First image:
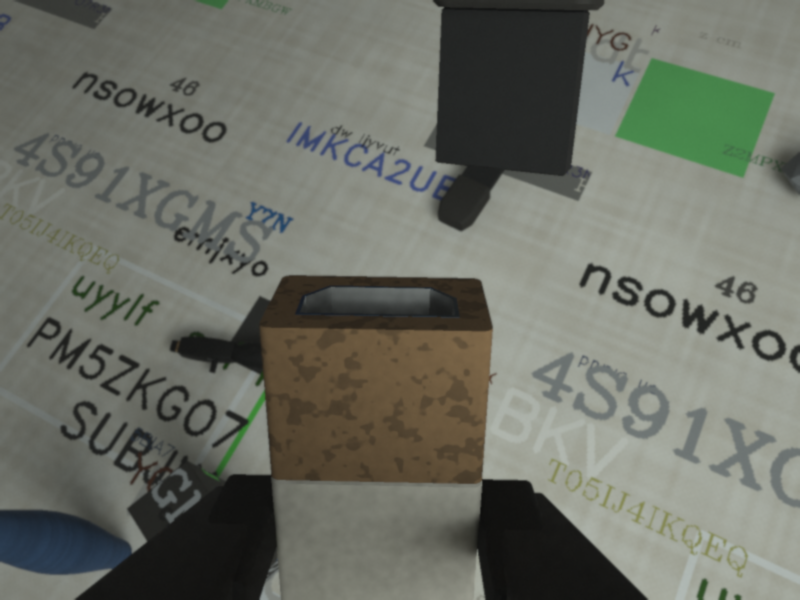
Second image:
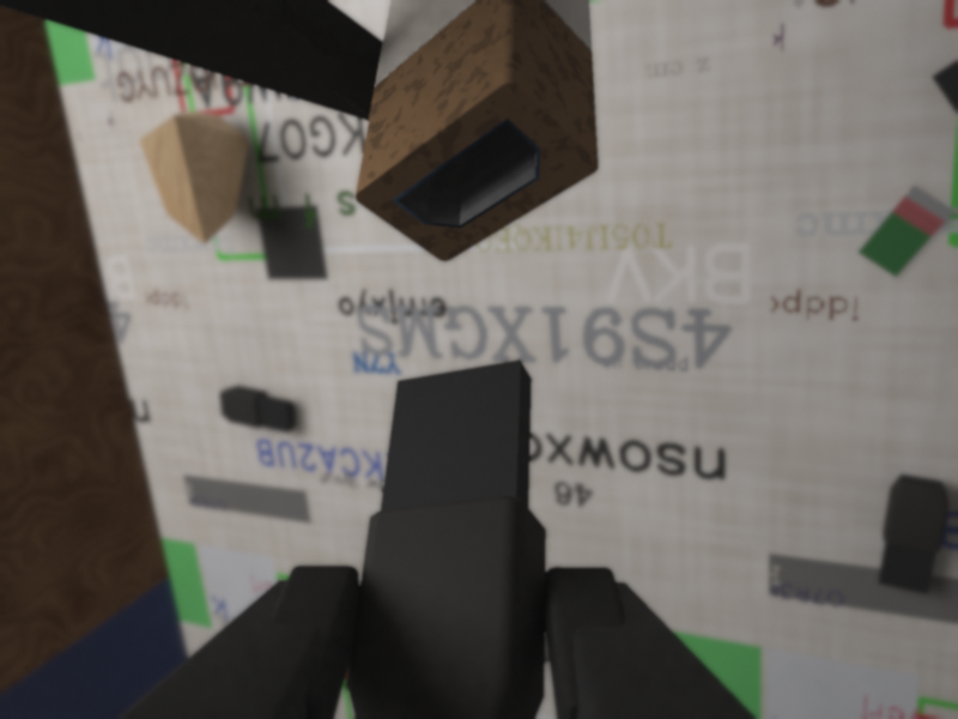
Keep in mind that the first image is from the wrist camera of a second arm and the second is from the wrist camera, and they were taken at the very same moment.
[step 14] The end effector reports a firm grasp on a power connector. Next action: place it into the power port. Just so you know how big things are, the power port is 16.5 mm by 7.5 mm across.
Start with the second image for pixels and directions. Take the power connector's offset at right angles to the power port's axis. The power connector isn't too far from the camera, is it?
Yes, it is.
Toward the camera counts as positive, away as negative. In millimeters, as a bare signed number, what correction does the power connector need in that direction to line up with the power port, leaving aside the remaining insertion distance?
21.8
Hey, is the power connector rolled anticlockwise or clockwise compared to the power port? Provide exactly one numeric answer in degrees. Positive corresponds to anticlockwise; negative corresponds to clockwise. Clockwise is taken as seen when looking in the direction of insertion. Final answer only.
-22
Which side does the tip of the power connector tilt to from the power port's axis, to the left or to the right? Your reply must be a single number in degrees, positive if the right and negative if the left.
1
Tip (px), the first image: (505, 164)
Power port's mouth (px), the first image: (378, 300)
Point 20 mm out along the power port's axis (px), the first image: (378, 115)
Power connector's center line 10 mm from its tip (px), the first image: (511, 80)
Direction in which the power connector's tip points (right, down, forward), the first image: [-0.02, 0.92, 0.40]
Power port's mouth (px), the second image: (473, 183)
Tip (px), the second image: (468, 383)
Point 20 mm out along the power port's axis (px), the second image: (463, 331)
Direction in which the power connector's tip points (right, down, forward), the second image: [0.06, -0.83, 0.56]
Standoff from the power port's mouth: 12.1 mm
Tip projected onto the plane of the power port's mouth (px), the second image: (473, 306)
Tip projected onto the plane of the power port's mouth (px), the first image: (498, 255)
